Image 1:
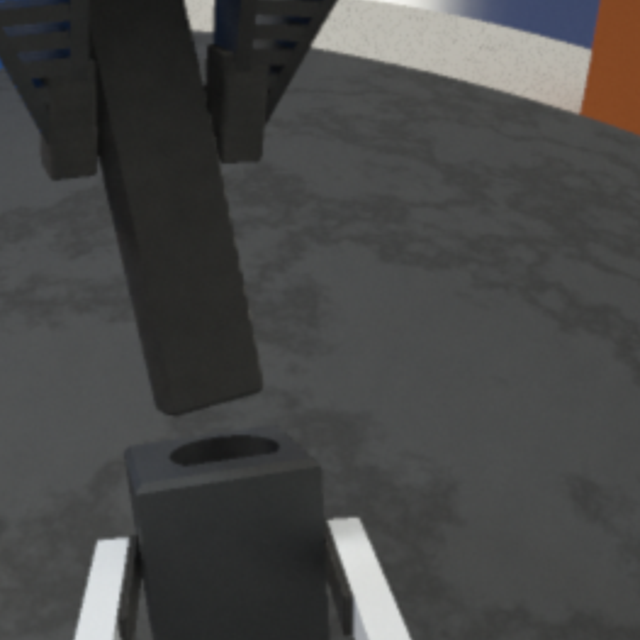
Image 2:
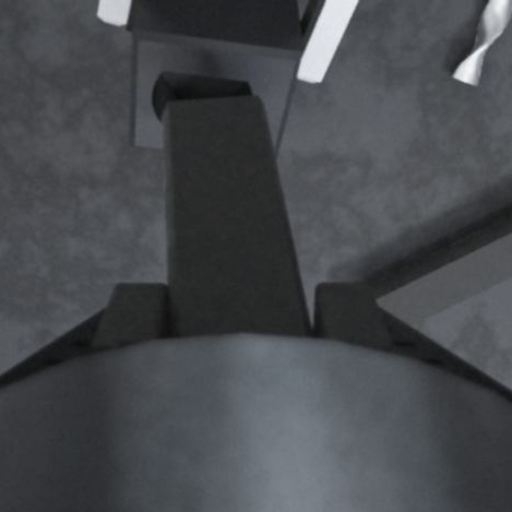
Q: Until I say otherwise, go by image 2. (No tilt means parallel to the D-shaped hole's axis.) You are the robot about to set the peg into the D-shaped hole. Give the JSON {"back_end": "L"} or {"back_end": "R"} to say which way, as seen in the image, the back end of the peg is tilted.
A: {"back_end": "R"}
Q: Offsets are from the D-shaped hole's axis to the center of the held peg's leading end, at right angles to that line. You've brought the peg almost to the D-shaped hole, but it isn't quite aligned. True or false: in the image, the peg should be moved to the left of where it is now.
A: True
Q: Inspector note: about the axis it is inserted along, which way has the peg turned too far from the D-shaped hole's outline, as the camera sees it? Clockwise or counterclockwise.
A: counterclockwise
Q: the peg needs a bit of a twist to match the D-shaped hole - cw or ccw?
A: cw
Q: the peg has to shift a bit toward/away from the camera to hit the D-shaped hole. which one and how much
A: away, 4.5 mm
